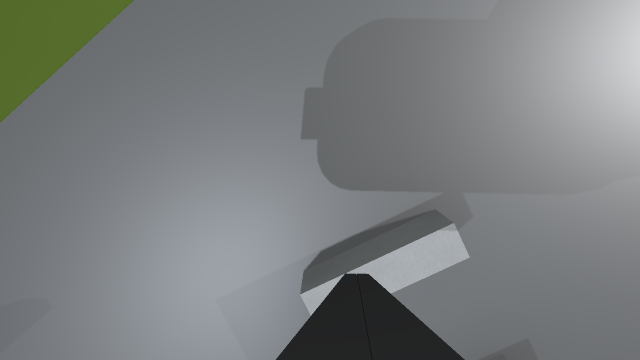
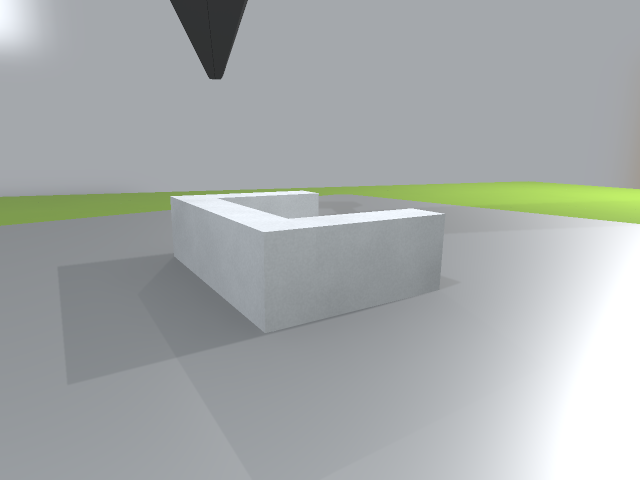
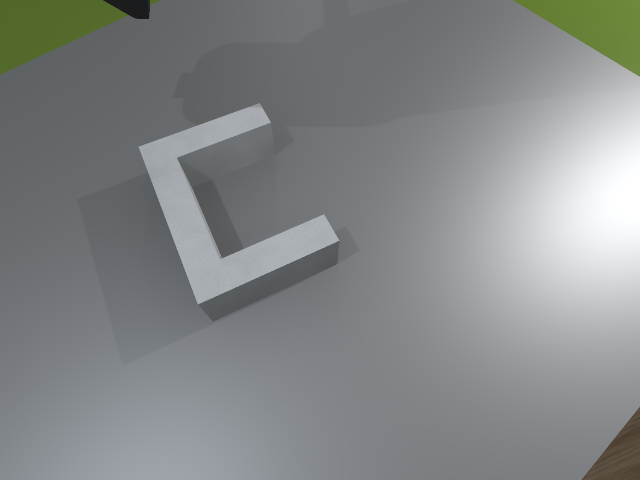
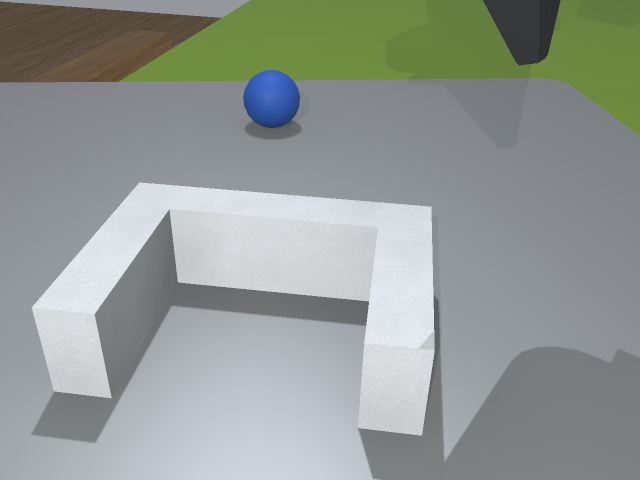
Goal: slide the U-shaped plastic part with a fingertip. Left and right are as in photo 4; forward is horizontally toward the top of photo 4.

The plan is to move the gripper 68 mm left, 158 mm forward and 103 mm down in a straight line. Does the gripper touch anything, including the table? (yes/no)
yes
